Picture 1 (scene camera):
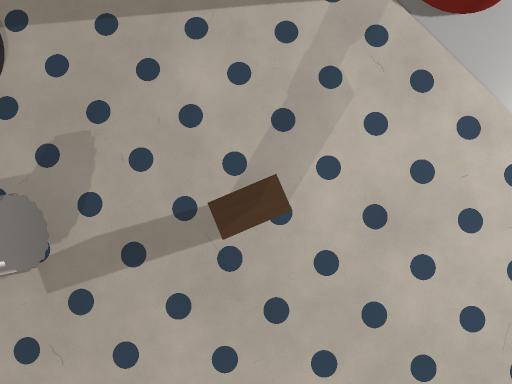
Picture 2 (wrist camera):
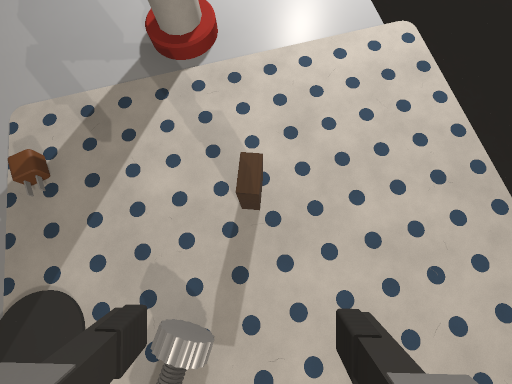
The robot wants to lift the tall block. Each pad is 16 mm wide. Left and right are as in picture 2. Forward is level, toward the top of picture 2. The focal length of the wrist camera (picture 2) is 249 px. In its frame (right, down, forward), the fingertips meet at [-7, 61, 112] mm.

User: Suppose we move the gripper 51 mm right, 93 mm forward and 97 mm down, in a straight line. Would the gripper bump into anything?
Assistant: Yes

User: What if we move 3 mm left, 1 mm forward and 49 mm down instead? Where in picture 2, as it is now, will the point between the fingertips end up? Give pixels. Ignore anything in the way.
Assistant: [242, 307]

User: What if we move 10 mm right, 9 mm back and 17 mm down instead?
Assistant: [262, 338]

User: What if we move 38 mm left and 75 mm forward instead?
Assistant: [172, 172]

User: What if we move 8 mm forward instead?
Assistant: [240, 309]

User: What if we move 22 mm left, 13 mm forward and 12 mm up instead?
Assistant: [185, 299]

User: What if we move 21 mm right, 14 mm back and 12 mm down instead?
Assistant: [286, 354]

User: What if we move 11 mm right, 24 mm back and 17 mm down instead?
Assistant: [265, 373]

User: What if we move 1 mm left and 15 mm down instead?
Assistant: [241, 320]
